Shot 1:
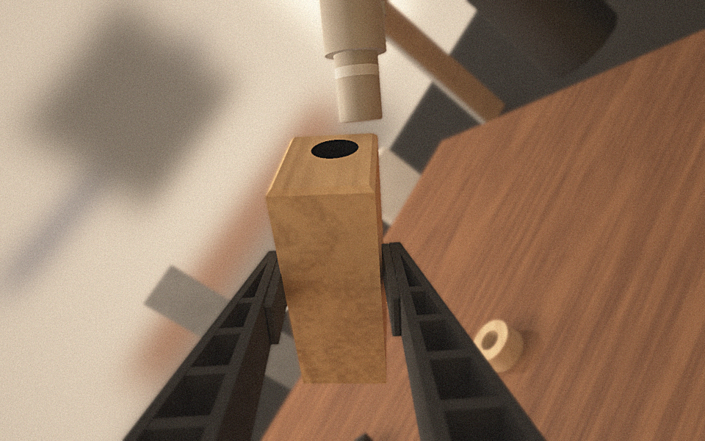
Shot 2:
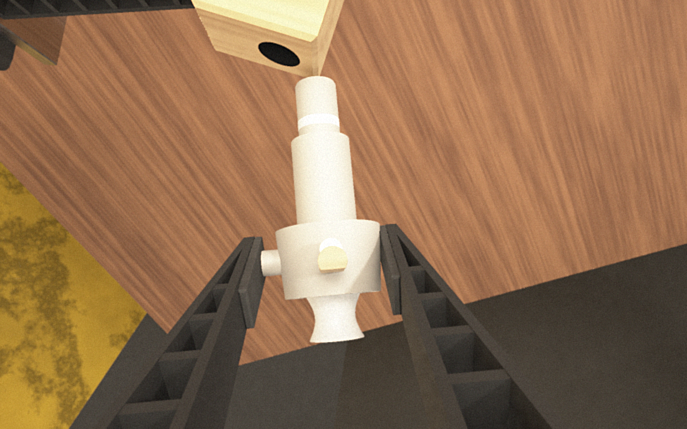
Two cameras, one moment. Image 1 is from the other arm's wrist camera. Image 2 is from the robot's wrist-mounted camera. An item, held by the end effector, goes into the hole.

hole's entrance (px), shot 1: (334, 148)
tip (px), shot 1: (361, 121)
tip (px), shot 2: (315, 85)
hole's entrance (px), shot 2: (279, 54)
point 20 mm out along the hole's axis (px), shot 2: (253, 129)
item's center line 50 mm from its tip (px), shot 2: (332, 280)
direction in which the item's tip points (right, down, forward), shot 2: [-0.09, -0.98, 0.16]
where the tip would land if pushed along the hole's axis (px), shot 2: (318, 76)
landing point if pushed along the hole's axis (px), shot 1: (362, 131)
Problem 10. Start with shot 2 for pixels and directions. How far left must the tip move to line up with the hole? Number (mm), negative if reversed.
+10.8
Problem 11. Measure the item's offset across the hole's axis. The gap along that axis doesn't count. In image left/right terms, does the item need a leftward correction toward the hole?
Yes
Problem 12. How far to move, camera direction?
3.6 mm toward the camera.
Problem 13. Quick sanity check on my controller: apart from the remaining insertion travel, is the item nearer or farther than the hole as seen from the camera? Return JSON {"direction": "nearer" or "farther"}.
{"direction": "farther"}
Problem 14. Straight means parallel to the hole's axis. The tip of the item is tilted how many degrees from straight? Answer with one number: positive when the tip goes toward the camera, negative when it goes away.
-7°
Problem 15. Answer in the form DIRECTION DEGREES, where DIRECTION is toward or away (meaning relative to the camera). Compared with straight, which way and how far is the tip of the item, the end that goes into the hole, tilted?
away 7
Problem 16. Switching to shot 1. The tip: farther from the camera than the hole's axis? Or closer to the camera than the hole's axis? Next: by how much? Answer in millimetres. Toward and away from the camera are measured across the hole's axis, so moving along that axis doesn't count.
farther, 9.2 mm
